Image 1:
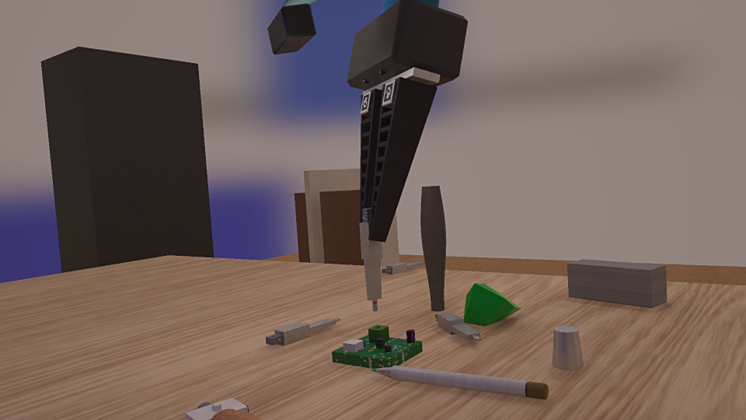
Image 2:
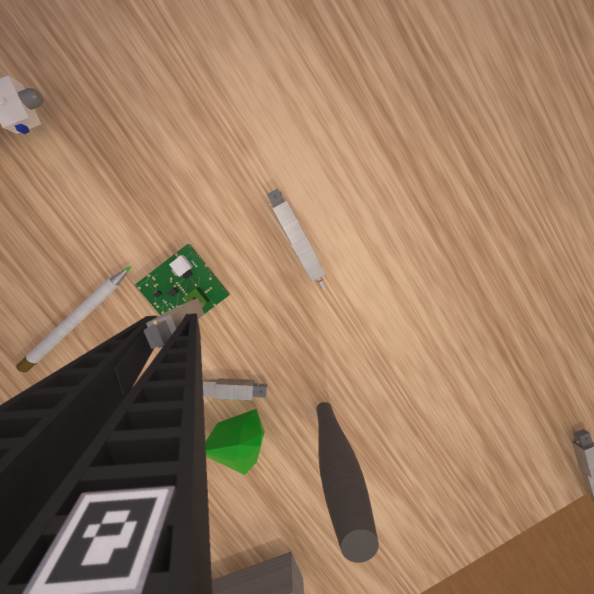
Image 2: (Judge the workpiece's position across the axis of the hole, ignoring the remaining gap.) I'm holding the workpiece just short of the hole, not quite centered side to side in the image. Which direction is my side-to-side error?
Rightward.
